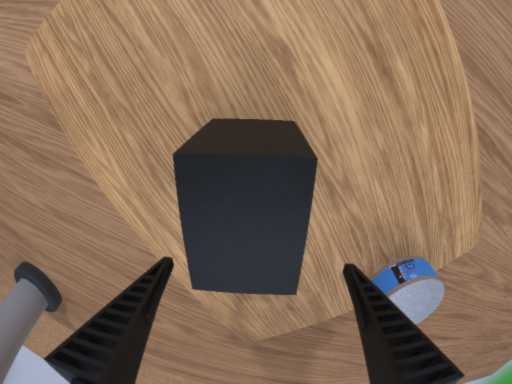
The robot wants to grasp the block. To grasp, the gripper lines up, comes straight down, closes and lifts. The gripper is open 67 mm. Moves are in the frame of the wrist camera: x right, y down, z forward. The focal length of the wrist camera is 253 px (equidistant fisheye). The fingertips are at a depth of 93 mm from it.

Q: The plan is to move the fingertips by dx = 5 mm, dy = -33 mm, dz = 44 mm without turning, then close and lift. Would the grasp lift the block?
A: No.

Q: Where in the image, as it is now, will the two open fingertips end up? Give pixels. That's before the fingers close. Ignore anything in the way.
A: [206, 181] and [327, 185]
